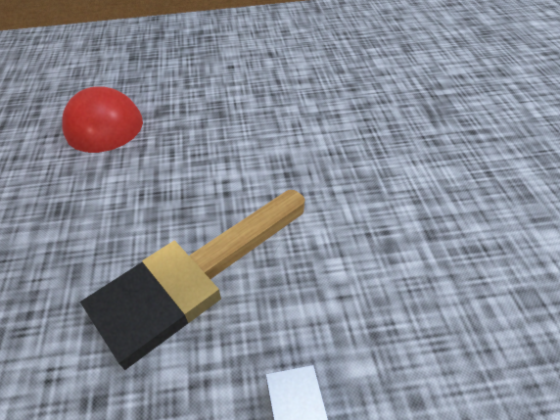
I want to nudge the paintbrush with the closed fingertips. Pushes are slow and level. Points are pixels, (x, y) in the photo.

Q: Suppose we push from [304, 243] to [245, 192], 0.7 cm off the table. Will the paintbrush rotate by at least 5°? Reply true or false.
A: true
